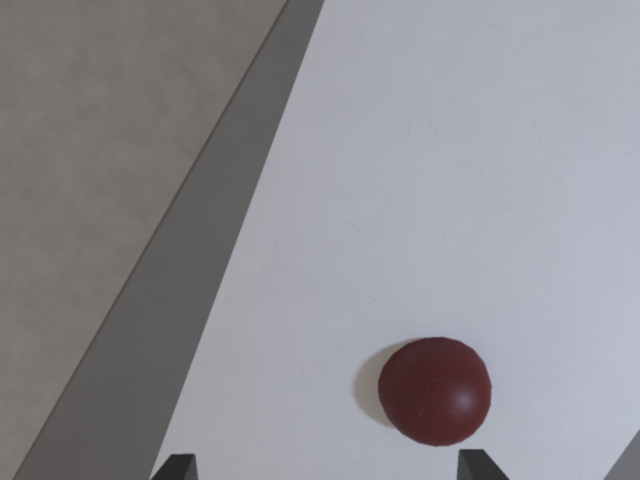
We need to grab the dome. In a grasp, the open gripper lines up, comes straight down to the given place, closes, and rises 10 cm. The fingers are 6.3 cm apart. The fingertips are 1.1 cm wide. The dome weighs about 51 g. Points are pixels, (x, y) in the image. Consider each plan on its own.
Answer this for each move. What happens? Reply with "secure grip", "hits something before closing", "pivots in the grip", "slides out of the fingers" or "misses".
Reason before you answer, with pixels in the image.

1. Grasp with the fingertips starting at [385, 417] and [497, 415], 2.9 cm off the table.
Way in: clear.
The fingers overlap it by 0.5 cm from their tips.
They meet a corner or a slope.
That's too steep for friction to hold.
Answer: slides out of the fingers

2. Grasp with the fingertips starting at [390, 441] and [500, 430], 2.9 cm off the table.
Way in: clear.
The fingers overlap it by 0.5 cm from their tips.
They meet a corner or a slope.
That's too steep for friction to hold.
Answer: slides out of the fingers
